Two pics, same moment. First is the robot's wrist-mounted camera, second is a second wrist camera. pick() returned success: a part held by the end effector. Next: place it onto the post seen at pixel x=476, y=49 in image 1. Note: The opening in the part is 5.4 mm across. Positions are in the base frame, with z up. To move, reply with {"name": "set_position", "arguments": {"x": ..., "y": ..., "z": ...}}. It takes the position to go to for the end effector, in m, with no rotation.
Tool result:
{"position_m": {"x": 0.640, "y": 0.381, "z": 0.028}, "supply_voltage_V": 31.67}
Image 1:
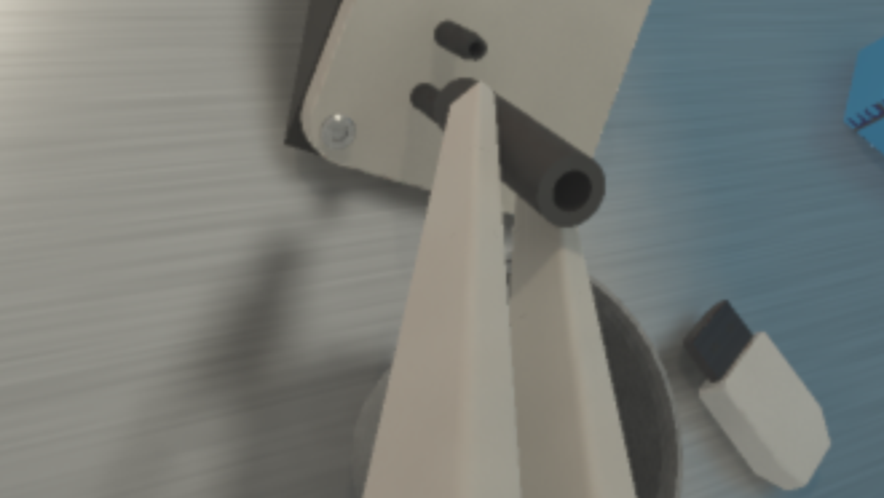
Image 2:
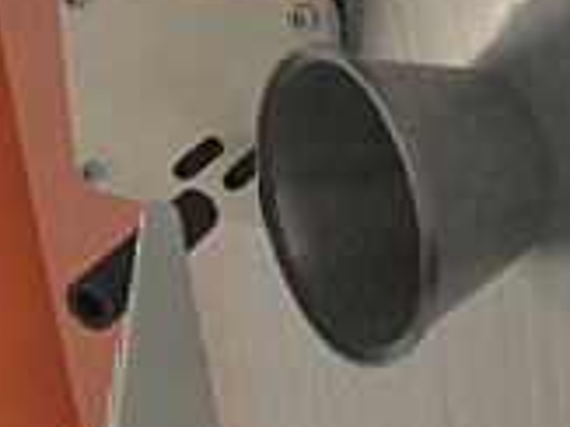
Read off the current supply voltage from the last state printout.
31.67 V
